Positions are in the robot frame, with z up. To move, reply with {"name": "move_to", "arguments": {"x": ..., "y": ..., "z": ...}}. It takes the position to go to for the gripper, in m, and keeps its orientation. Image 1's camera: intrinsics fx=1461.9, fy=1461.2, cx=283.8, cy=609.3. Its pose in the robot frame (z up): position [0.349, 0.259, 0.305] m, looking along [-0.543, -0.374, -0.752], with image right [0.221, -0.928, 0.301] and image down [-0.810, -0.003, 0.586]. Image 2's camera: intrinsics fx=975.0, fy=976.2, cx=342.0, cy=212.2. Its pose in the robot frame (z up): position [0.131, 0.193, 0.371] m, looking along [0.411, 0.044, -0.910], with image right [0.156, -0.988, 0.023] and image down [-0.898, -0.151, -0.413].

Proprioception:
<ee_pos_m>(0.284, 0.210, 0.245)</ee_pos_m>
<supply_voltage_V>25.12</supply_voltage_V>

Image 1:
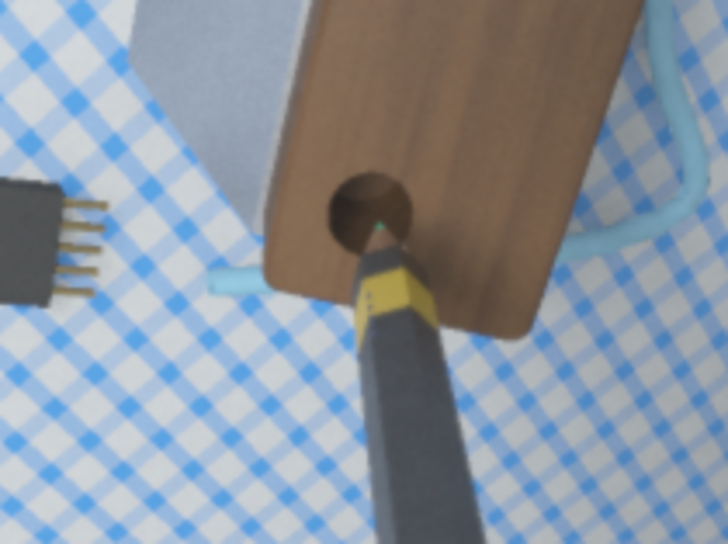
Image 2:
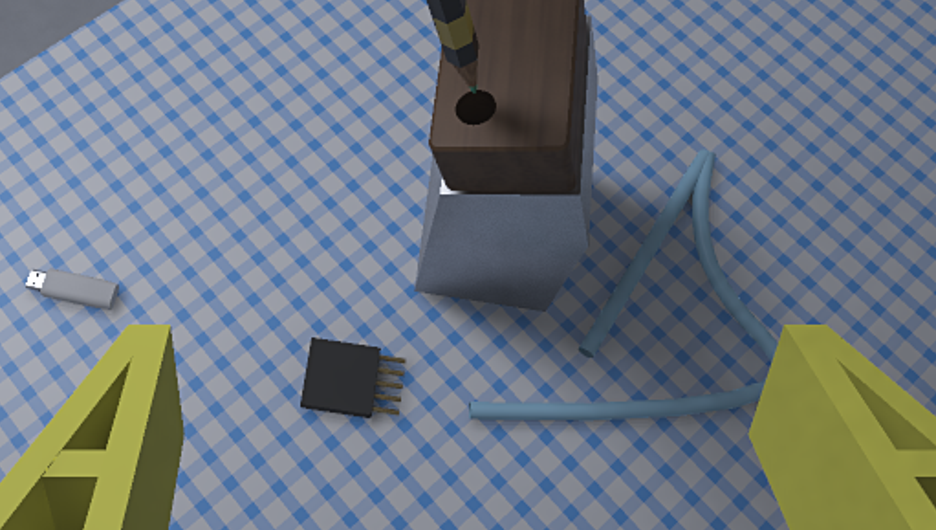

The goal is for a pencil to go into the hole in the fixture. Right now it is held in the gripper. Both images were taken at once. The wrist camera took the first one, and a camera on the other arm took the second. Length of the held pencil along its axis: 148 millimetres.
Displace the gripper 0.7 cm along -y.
{"name": "move_to", "arguments": {"x": 0.284, "y": 0.203, "z": 0.245}}
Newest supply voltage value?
25.12 V
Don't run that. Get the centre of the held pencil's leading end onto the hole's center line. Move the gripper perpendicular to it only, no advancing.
{"name": "move_to", "arguments": {"x": 0.283, "y": 0.211, "z": 0.245}}
